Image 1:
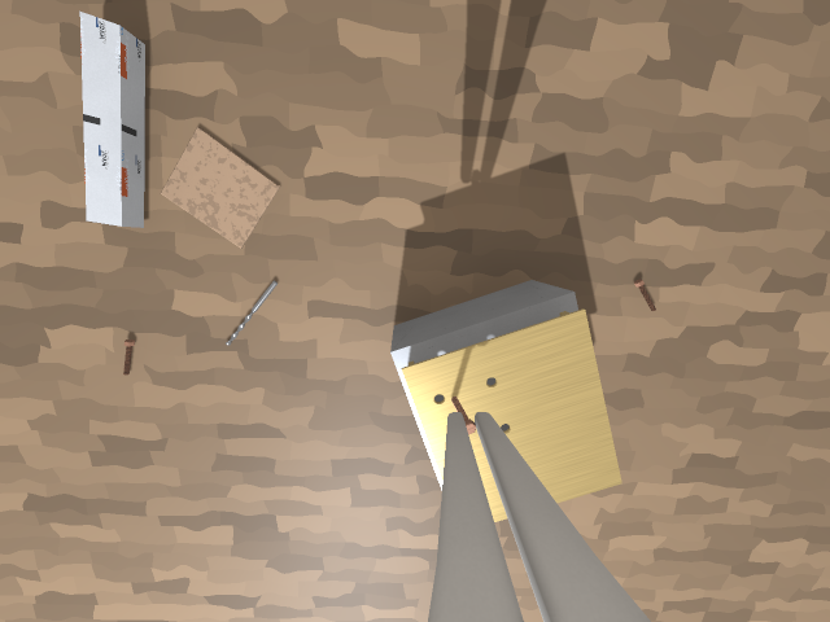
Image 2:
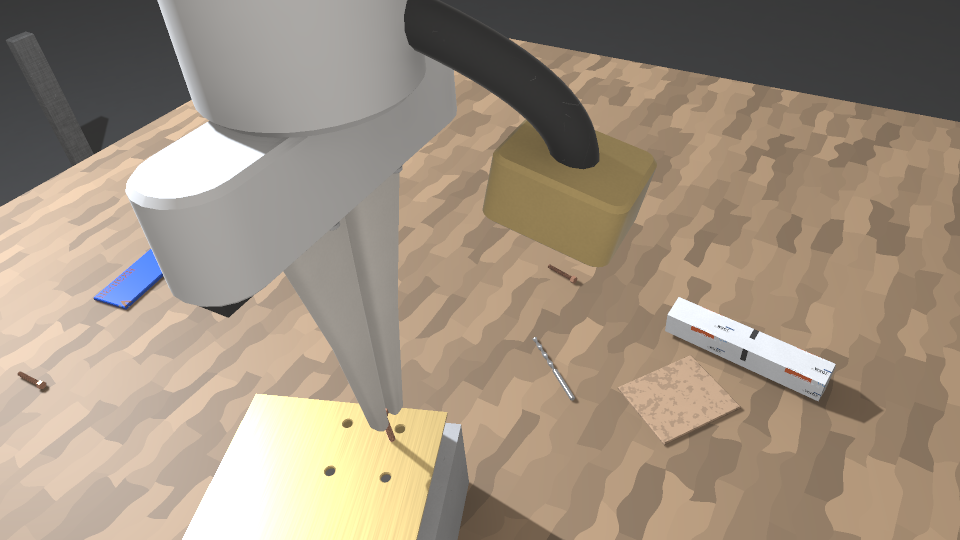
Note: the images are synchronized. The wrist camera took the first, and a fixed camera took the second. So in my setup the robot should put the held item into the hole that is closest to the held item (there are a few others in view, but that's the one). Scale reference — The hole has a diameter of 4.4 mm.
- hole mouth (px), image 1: (439, 399)
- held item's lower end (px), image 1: (454, 399)
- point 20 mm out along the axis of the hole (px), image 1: (445, 424)
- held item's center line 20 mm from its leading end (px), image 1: (467, 423)
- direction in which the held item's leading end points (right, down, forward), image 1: [-0.14, -0.21, 0.97]
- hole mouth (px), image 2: (400, 428)
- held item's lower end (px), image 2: (392, 439)
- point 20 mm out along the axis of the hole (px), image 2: (393, 401)
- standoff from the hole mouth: 0.7 mm
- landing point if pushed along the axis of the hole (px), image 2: (392, 440)
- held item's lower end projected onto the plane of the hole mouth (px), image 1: (454, 398)
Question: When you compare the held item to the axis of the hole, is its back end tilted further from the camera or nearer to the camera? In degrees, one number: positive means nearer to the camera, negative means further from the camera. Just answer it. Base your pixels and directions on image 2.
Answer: 4.5
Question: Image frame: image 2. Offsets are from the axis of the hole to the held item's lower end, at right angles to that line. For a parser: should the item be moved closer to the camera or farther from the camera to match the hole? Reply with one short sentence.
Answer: It should be moved farther from the camera.
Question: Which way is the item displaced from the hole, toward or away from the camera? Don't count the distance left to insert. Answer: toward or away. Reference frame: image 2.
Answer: toward
